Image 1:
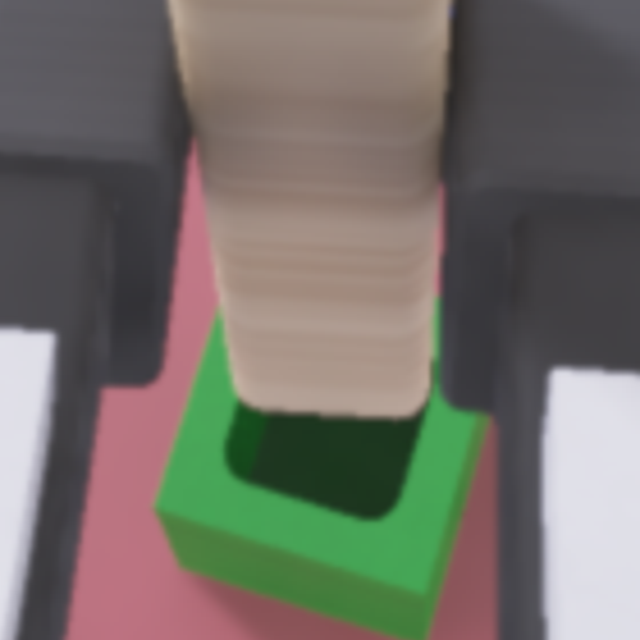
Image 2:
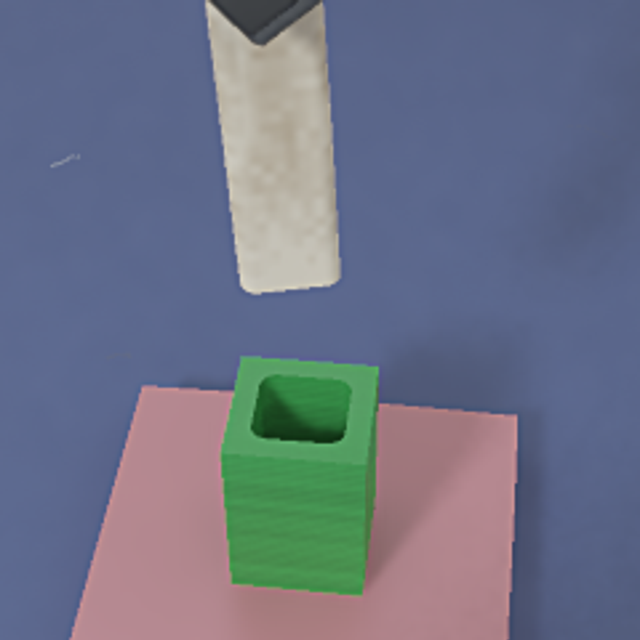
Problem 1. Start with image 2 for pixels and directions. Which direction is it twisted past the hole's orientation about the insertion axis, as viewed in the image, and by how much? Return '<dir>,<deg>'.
counterclockwise,14
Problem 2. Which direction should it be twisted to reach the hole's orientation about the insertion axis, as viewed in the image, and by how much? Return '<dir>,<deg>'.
clockwise,14
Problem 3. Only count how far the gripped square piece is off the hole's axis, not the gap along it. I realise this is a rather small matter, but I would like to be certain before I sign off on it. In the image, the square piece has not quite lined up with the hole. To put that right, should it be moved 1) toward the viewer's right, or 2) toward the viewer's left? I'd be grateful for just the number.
1
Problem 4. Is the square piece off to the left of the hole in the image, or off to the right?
It's off to the left.
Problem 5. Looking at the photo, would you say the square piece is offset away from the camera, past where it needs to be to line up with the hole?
Yes
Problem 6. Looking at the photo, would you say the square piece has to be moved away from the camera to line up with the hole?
No
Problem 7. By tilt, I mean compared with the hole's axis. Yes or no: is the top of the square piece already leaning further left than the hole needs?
yes
